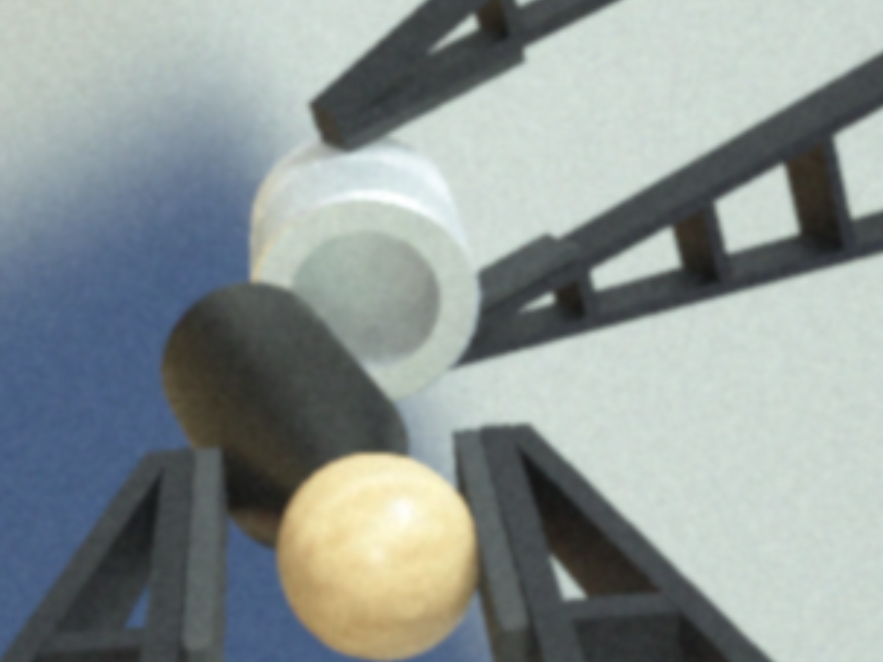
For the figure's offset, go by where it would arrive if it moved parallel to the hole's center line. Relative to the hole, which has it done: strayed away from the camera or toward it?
toward
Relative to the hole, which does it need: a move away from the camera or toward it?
away
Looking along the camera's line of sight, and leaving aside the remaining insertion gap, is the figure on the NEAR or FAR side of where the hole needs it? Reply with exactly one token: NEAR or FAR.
NEAR
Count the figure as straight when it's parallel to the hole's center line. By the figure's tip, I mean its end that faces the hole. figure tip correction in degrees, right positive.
14.8
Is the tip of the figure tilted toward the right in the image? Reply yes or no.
no
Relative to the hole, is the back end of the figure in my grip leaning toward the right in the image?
Yes
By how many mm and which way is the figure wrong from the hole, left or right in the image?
11.1 mm left
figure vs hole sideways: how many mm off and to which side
11.1 mm, left
